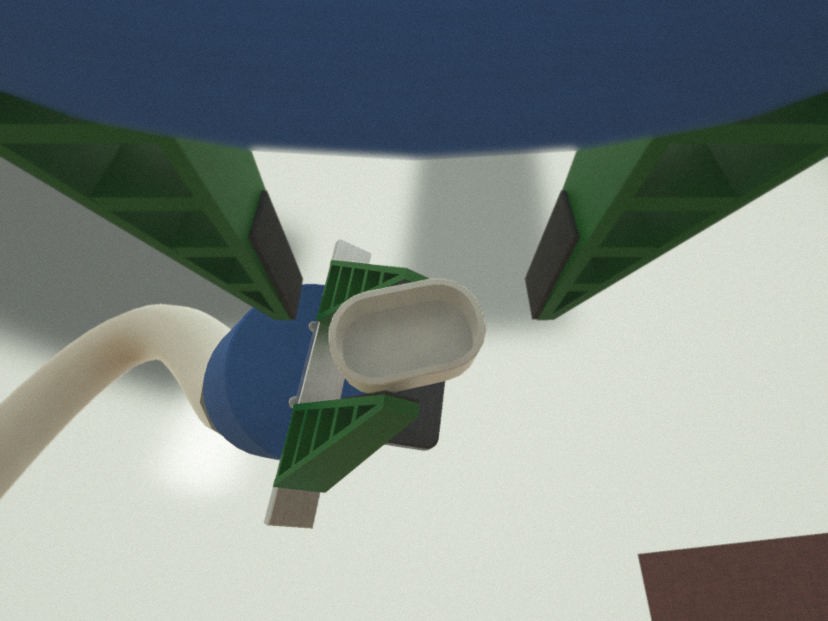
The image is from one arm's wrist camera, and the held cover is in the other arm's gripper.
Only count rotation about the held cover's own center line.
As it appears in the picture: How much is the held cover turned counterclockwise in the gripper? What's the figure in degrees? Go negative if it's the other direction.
21
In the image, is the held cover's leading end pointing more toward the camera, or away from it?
Toward
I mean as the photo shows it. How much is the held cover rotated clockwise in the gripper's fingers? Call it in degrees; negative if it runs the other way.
-21
